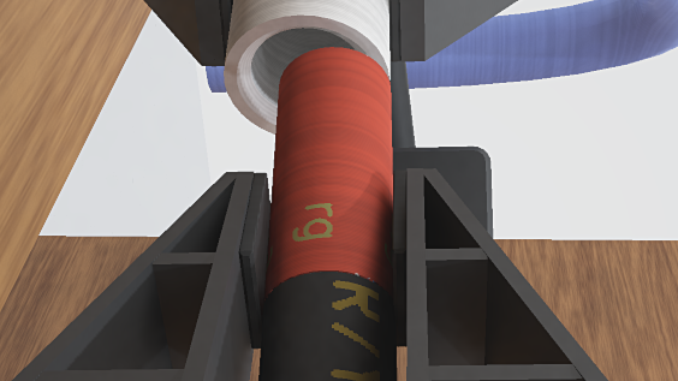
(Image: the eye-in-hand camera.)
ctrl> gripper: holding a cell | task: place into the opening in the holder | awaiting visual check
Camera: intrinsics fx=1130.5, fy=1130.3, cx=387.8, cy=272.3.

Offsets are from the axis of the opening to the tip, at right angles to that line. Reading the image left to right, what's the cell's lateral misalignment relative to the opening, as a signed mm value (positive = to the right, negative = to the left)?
+3.7 mm
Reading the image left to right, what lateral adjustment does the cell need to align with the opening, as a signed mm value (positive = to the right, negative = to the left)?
-3.7 mm
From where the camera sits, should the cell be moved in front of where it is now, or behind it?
behind
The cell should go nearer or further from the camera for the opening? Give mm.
Further, 1.3 mm.
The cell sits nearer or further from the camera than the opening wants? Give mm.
Nearer, 1.3 mm.
